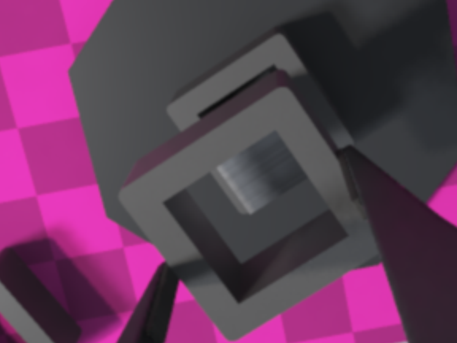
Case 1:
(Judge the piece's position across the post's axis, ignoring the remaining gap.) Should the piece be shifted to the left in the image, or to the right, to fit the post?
It should be shifted to the right.
